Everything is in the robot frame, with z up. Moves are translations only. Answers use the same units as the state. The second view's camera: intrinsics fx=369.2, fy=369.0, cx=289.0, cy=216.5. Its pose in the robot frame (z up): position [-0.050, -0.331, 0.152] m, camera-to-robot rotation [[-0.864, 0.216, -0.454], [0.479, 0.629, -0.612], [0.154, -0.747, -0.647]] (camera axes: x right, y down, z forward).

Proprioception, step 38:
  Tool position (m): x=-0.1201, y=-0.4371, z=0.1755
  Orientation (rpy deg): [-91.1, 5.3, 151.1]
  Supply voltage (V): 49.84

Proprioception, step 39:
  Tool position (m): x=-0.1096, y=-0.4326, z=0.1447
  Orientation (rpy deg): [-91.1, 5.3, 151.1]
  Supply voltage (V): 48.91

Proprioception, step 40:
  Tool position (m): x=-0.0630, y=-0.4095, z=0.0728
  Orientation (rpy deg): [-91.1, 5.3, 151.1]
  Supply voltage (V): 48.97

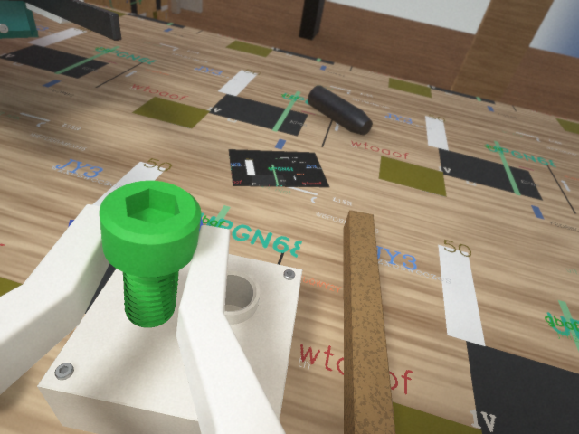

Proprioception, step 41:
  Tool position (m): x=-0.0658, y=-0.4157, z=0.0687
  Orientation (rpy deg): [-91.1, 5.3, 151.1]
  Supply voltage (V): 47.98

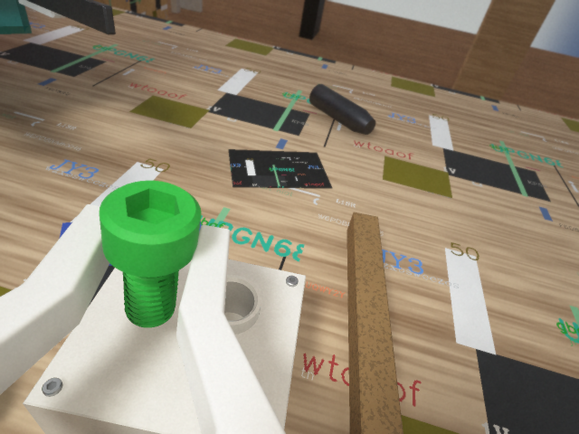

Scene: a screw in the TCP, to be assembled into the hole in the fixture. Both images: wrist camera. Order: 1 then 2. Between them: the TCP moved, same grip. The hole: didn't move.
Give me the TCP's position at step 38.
x=-0.1201, y=-0.4371, z=0.1755
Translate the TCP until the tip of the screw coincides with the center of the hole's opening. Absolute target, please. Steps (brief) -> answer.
Now at x=-0.0658, y=-0.4157, z=0.0687
Move by x=-0.0272, y=0.0036, z=-0.0043
x: -0.0658 - 0.0272 = -0.0930
y: -0.4157 + 0.0036 = -0.4121
z: 0.0687 - 0.0043 = 0.0644
=> x=-0.0930, y=-0.4121, z=0.0644
